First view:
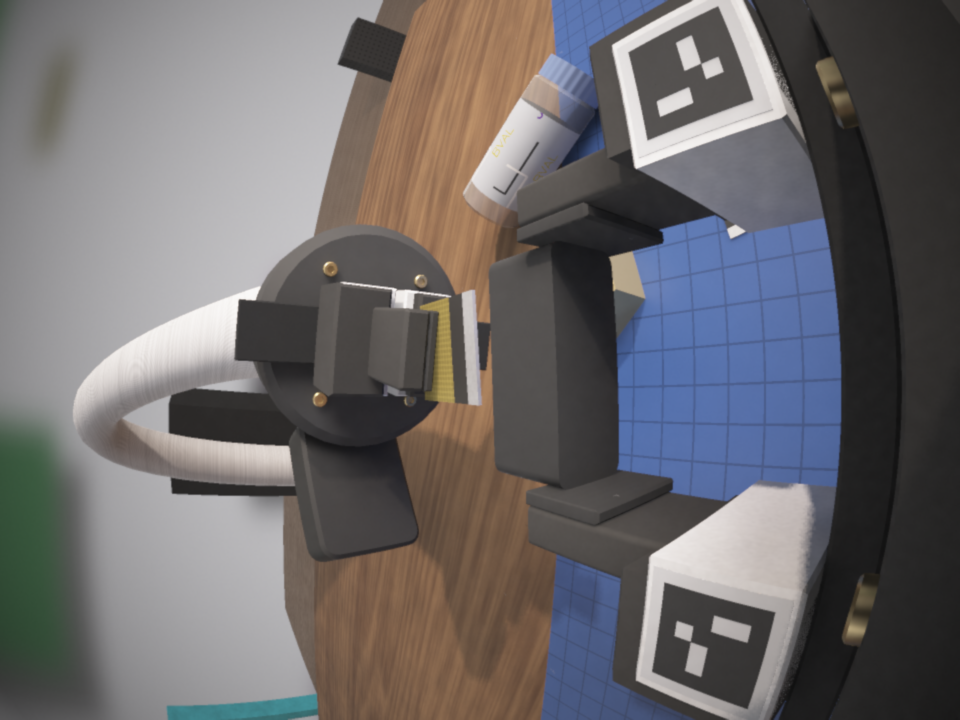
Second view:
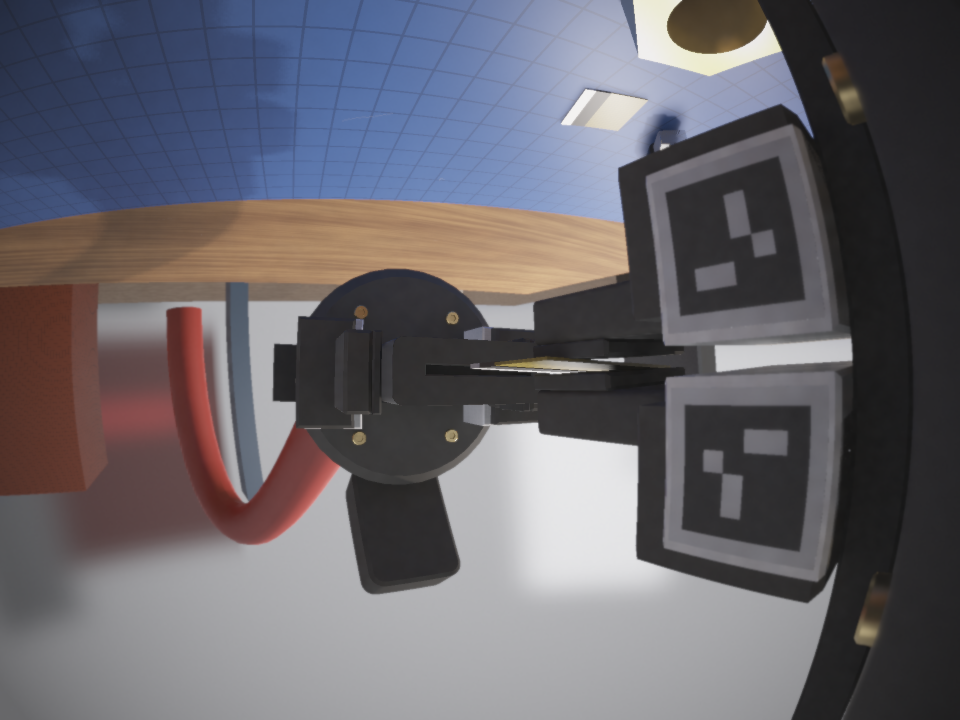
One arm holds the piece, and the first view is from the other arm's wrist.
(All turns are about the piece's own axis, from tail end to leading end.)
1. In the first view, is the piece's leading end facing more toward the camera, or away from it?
toward
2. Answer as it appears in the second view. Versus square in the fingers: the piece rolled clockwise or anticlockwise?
clockwise
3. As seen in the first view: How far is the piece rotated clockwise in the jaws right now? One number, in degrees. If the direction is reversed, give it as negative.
-5
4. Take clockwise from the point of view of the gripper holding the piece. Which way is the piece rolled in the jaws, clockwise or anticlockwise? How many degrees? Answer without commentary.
clockwise, 5°
